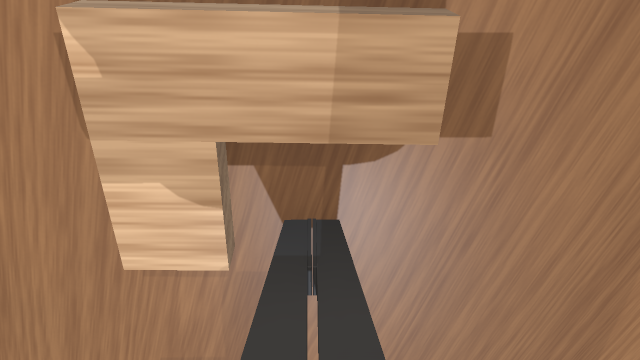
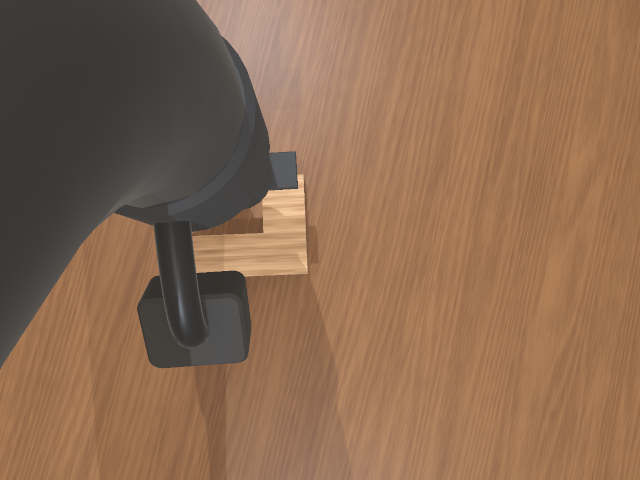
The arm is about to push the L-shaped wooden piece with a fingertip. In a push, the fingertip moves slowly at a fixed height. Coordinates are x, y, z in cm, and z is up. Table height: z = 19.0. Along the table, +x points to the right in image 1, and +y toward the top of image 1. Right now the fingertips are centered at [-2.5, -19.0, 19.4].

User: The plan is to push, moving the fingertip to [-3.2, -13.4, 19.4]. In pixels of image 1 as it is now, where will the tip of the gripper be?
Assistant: [273, 11]

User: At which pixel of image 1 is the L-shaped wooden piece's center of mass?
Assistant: [232, 119]

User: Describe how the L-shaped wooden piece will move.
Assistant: It slides, and turns counterclockwise by about 30° (seen from above).
